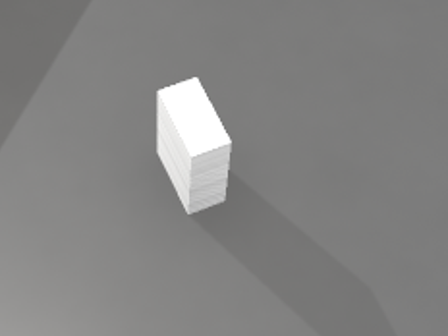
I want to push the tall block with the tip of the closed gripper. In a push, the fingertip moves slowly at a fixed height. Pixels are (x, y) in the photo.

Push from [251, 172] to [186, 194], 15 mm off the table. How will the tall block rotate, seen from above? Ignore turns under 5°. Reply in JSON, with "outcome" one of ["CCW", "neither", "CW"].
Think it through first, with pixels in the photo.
In the photo, it goes mostly left.
The center of mass is at [192, 147]. Projected to the push's height, it's at [191, 163].
The push's line passes below the center of mass.
Pushing left, below the center of mass, turns it clockwise.
Answer: {"outcome": "CW"}
